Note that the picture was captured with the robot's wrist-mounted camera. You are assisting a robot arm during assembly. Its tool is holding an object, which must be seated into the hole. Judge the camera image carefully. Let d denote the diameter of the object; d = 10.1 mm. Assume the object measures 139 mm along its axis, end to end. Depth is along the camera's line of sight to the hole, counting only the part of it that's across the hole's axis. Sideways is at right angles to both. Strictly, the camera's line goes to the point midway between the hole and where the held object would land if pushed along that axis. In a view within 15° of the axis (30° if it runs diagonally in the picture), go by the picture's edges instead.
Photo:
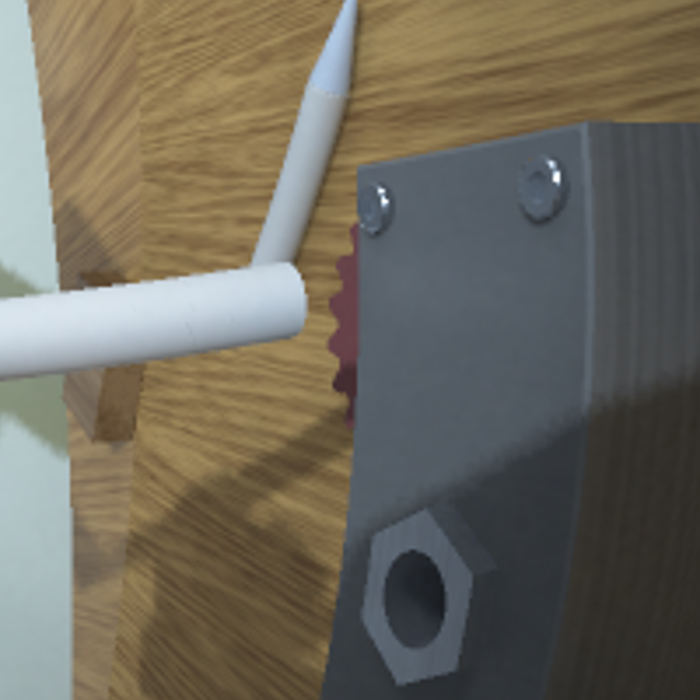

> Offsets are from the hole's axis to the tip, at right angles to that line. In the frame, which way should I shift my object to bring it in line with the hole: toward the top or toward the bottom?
bottom
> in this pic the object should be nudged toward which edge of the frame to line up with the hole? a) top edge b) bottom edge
b
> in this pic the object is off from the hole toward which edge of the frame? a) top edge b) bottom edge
a
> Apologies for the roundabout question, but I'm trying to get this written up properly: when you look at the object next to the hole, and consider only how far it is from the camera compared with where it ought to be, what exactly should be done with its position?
Move it closer to the camera
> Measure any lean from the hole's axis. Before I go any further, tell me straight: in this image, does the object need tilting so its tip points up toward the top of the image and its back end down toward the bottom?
No
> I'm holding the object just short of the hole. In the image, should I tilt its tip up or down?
Down
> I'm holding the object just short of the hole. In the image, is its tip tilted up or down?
Up
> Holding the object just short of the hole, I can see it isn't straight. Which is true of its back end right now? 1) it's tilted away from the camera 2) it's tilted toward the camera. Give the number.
1
